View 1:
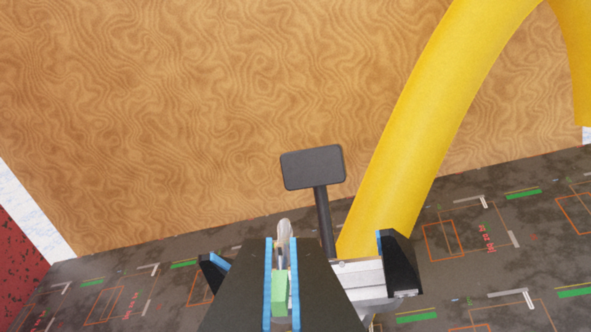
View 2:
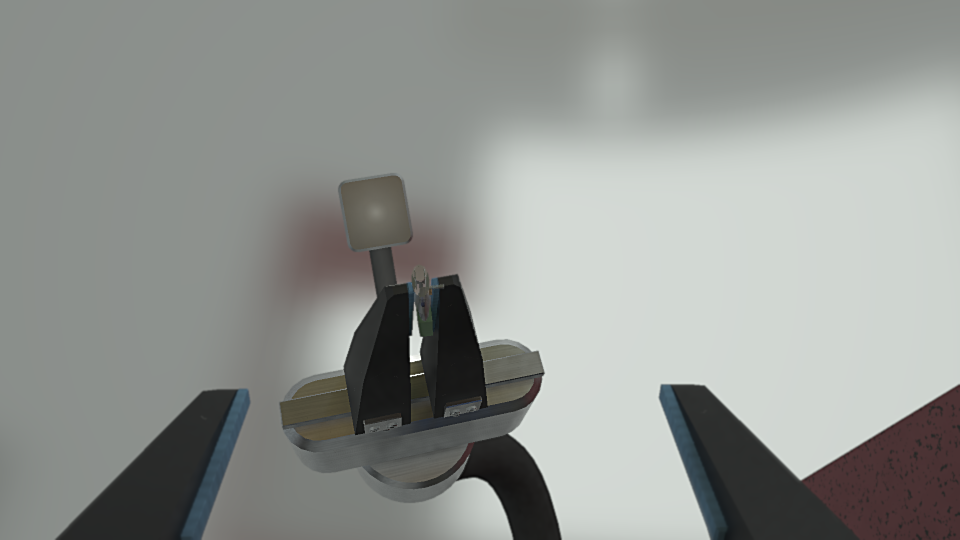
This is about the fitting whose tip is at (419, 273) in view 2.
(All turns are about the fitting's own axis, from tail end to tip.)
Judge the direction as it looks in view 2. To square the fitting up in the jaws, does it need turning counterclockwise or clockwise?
Counterclockwise

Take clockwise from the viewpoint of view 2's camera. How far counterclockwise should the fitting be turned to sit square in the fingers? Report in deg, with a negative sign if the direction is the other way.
6
